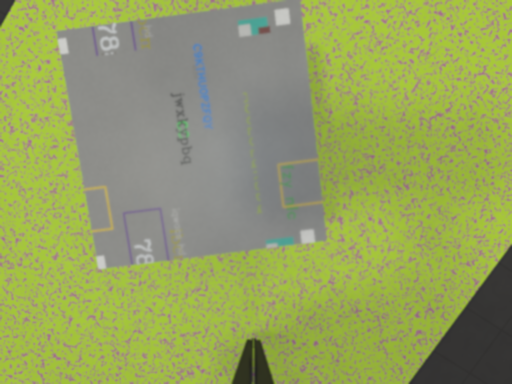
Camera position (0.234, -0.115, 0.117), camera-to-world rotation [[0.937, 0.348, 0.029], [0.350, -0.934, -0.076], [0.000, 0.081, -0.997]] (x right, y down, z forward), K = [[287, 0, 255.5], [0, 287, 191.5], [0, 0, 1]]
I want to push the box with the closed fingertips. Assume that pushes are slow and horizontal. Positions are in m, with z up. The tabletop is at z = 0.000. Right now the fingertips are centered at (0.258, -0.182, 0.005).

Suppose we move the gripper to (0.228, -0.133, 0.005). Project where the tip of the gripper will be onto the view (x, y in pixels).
(225, 207)

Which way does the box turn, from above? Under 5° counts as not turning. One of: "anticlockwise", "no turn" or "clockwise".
no turn
